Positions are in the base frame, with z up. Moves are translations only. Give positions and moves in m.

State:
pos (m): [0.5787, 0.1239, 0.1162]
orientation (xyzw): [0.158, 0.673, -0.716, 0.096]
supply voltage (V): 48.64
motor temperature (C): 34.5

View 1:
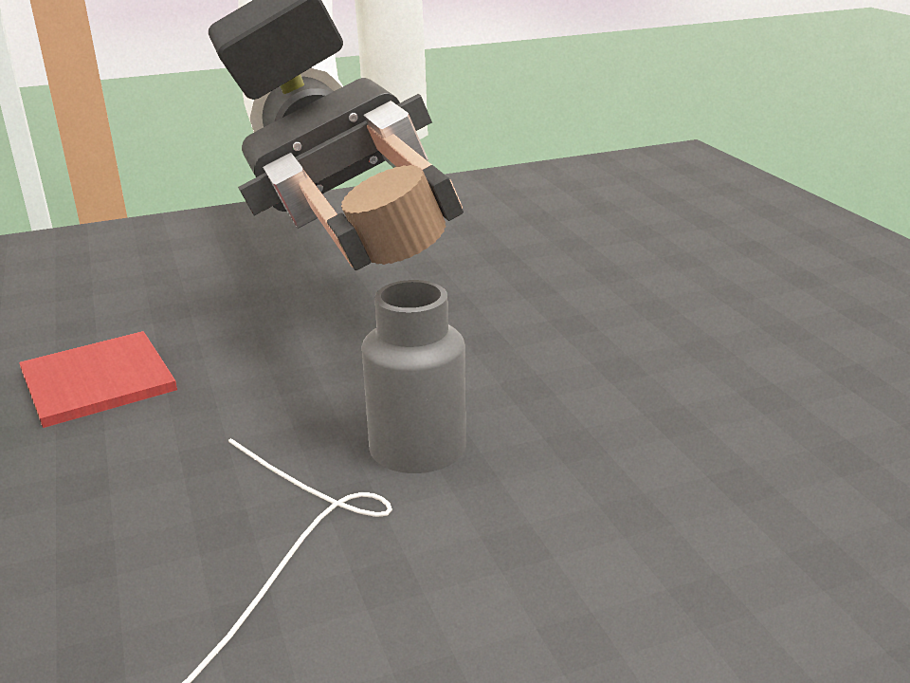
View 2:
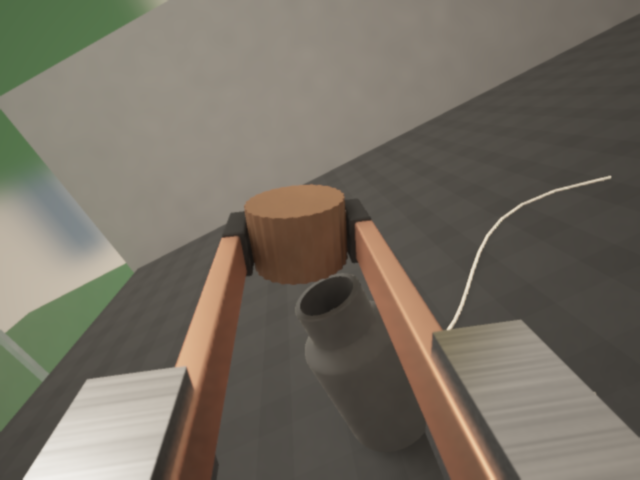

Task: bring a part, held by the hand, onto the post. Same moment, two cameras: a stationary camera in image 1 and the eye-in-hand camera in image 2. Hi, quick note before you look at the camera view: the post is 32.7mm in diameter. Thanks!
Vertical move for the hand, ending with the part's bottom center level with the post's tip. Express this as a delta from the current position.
[0.0000, 0.0000, -0.0240]

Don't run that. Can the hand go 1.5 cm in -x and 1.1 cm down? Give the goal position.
[0.5637, 0.1239, 0.1052]
